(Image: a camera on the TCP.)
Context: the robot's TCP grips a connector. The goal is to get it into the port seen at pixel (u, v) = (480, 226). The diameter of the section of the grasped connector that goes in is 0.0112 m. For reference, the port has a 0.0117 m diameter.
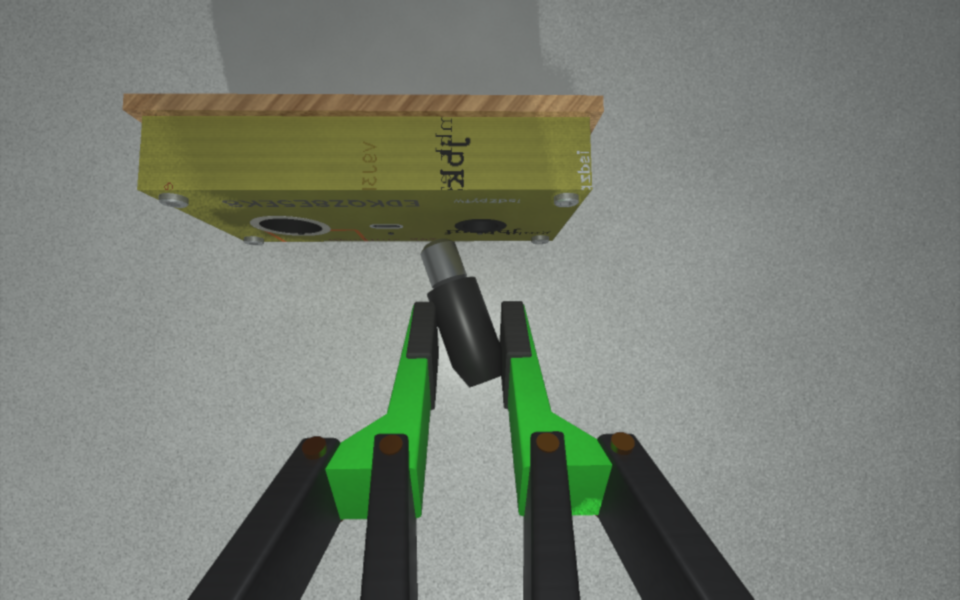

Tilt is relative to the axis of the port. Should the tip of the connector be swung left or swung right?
It should be swung right.

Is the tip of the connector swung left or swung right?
It's swung left.

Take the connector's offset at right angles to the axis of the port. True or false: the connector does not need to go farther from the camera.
False

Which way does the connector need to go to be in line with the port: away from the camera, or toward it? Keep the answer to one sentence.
It needs to go away from the camera.

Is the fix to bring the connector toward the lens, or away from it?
Away from the lens, 8.7 mm.

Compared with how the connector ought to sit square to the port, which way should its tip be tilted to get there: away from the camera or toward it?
Toward it

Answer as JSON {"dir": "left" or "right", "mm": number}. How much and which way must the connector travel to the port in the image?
{"dir": "right", "mm": 14.0}
